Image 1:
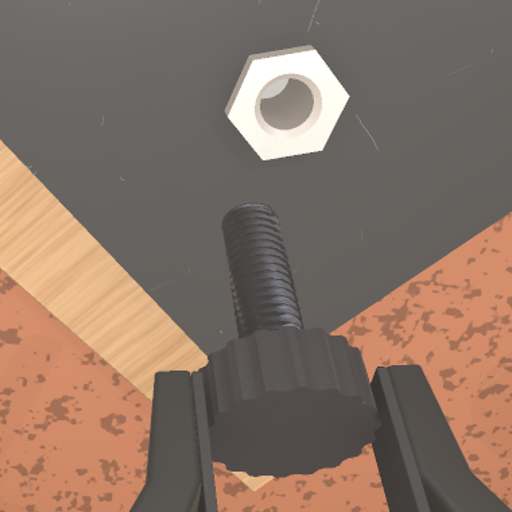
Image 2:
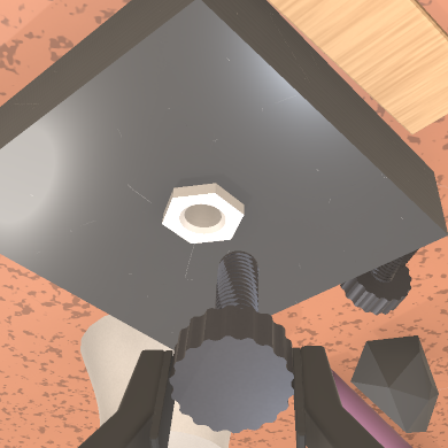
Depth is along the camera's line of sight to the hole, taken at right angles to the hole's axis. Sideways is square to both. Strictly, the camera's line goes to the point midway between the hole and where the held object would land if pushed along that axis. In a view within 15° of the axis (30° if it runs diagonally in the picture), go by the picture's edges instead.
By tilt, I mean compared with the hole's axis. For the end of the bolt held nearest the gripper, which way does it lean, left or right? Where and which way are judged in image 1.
left
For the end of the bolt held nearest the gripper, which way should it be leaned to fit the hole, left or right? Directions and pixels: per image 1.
right
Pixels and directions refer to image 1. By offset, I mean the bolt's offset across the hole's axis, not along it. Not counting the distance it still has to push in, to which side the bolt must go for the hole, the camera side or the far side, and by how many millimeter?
To the camera side, 4.4 mm.
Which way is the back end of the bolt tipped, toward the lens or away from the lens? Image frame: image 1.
Away from the lens
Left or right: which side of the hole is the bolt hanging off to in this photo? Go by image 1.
left
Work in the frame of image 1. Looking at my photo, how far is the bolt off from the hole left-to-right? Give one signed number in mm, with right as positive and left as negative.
-16.1 mm
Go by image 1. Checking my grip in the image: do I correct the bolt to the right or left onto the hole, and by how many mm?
Right, 16.1 mm
